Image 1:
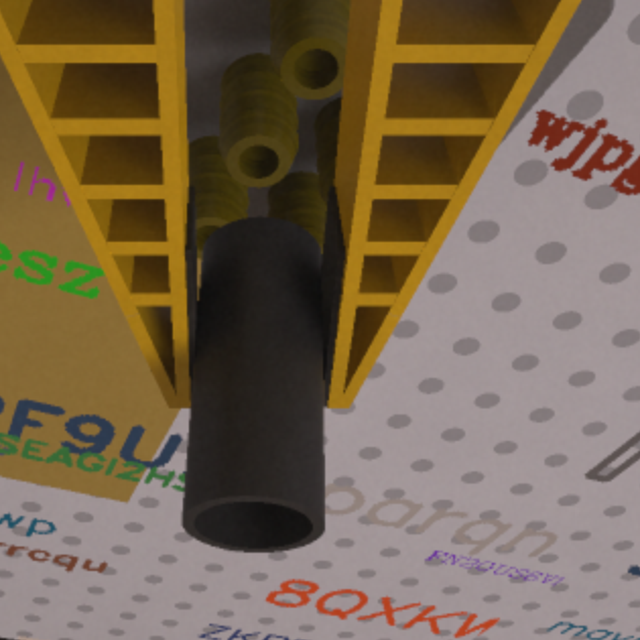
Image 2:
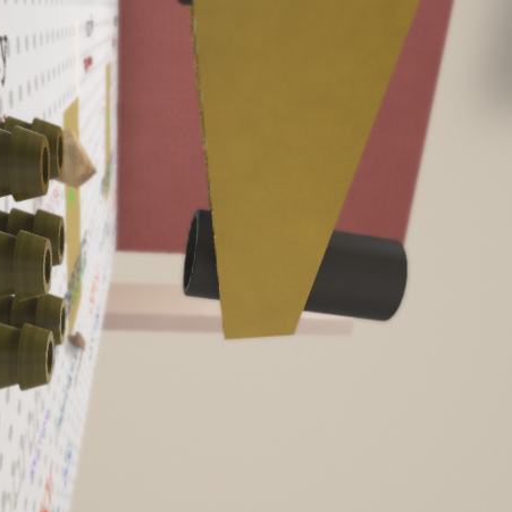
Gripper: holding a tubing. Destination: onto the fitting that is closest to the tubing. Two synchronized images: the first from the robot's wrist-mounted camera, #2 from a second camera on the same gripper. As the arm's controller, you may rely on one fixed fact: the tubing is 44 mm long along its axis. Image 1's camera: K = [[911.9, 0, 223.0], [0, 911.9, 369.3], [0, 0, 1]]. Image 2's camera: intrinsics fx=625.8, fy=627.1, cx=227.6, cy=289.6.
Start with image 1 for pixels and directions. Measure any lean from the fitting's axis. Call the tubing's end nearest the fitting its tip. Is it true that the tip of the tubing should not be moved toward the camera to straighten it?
Yes
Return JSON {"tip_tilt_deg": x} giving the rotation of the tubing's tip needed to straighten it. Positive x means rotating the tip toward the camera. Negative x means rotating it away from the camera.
{"tip_tilt_deg": -6}
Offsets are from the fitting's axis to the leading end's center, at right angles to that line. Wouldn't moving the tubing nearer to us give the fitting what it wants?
No
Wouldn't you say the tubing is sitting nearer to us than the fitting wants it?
Yes
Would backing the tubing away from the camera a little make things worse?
No
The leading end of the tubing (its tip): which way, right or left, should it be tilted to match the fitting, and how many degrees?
Left, 2°
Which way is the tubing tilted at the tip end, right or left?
Right
